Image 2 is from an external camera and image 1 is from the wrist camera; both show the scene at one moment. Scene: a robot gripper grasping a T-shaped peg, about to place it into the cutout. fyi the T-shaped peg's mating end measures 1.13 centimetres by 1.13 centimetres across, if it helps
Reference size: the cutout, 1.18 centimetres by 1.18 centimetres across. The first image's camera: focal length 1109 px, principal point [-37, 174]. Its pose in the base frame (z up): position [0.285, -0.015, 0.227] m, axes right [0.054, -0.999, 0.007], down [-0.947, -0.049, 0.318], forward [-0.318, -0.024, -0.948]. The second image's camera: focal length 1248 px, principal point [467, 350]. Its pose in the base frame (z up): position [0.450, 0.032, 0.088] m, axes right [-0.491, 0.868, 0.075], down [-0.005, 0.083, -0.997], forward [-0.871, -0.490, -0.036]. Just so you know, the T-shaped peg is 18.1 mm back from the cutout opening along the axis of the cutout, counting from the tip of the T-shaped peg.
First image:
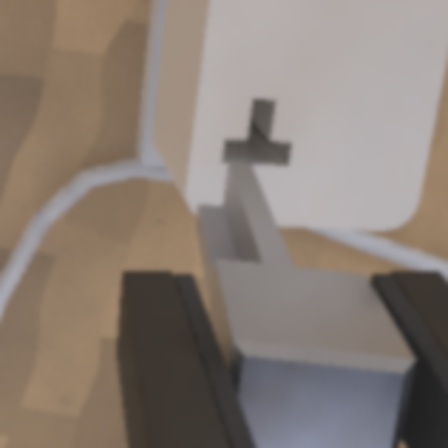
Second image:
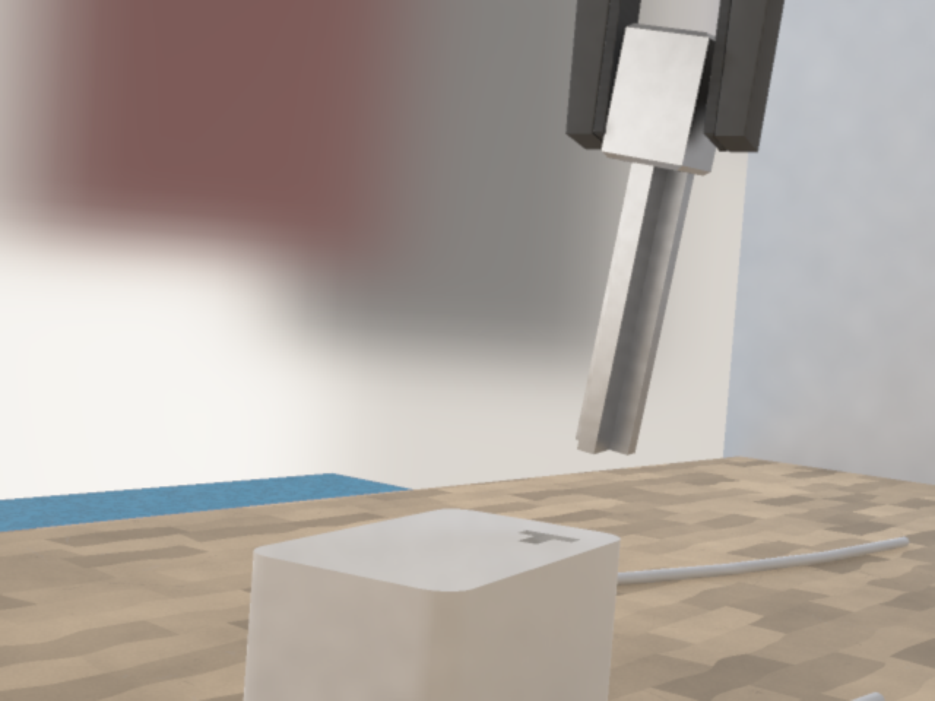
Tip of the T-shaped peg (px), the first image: [235, 196]
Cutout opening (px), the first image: [259, 132]
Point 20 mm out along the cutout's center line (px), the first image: [293, 168]
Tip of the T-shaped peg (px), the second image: [597, 448]
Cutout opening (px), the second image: [540, 538]
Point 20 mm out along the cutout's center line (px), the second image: [548, 435]
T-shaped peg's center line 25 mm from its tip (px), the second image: [623, 322]
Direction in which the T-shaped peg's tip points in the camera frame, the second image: [-0.18, 0.97, 0.16]
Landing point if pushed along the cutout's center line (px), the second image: [589, 541]
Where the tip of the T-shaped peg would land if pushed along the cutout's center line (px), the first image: [210, 161]
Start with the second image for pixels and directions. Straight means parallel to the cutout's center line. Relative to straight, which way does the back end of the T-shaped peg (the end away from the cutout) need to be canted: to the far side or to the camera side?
Far side
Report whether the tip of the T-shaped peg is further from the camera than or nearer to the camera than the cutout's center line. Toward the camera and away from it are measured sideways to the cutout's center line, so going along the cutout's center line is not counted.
Further
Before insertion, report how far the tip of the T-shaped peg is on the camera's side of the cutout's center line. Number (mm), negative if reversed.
-2
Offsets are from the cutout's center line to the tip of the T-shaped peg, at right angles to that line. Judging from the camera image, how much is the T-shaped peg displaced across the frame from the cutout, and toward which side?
10 mm toward the right
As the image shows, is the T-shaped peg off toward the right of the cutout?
Yes
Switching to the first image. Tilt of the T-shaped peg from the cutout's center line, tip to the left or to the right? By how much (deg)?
Right, 9°
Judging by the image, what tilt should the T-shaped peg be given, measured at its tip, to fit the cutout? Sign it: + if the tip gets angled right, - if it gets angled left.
-9°
